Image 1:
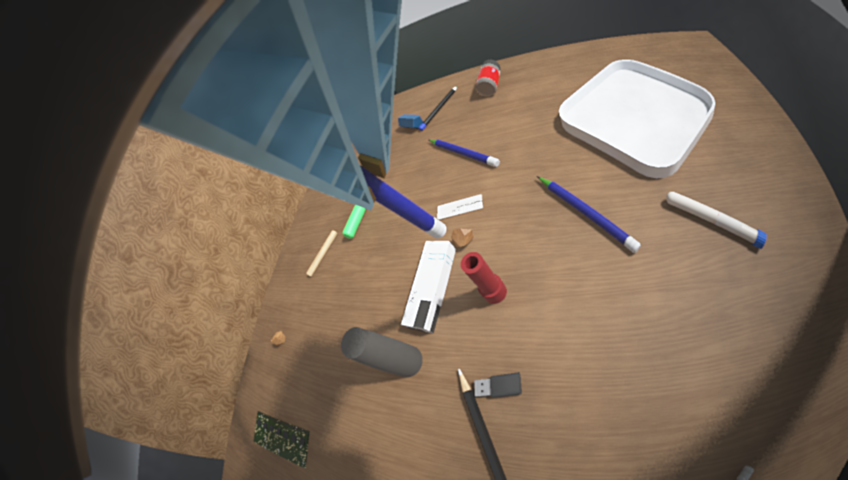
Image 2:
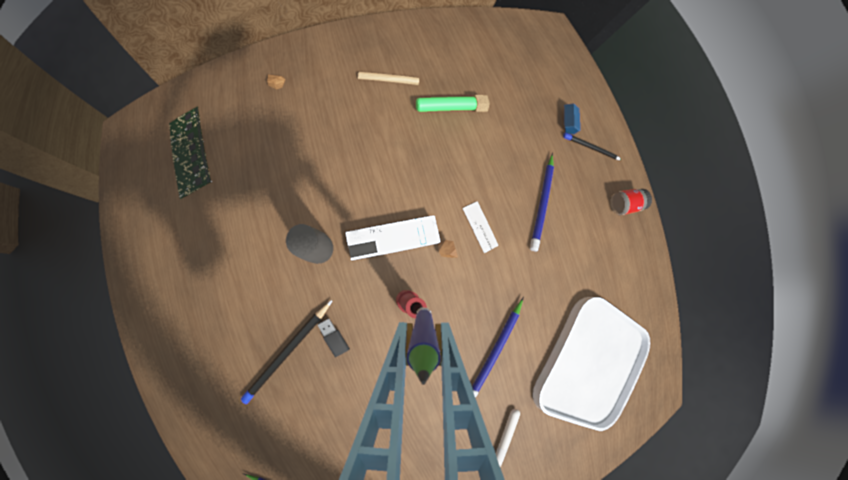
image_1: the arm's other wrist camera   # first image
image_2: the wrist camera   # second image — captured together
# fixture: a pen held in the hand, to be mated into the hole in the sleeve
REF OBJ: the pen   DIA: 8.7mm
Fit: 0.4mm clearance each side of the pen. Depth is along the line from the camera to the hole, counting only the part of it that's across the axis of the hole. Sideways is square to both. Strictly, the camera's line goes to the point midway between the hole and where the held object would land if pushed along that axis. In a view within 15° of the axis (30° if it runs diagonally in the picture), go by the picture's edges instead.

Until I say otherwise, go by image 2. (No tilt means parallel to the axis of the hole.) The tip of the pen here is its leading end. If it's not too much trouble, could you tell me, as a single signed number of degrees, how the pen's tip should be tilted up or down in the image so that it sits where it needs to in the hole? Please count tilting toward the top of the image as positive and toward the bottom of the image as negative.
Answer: +1.7°

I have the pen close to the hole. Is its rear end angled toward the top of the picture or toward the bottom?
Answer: Top

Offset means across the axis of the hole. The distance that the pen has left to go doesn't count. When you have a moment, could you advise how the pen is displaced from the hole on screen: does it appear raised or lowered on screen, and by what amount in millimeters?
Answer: Raised, 1.5 mm

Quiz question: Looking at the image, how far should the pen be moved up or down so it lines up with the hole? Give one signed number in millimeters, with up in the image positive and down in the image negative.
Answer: -1.5 mm

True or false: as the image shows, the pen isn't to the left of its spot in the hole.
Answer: False

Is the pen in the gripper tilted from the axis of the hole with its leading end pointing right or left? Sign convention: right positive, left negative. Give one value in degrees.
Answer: 10.7

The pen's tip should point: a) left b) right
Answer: a
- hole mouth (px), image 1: [471, 262]
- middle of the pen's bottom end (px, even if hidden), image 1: [439, 231]
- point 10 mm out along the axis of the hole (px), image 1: [465, 255]
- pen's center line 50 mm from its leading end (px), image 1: [376, 189]
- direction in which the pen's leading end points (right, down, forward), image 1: [0.56, 0.34, 0.75]
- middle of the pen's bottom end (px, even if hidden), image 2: [424, 314]
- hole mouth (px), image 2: [416, 308]
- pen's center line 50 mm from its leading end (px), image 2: [423, 328]
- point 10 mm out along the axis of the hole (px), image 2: [418, 309]
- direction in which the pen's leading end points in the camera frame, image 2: [0.00, 0.14, 0.99]
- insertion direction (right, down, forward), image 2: [-0.18, 0.11, 0.98]
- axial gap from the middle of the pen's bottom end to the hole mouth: 42.3 mm
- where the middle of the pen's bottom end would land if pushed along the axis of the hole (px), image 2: [413, 306]
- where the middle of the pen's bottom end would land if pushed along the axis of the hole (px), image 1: [468, 265]
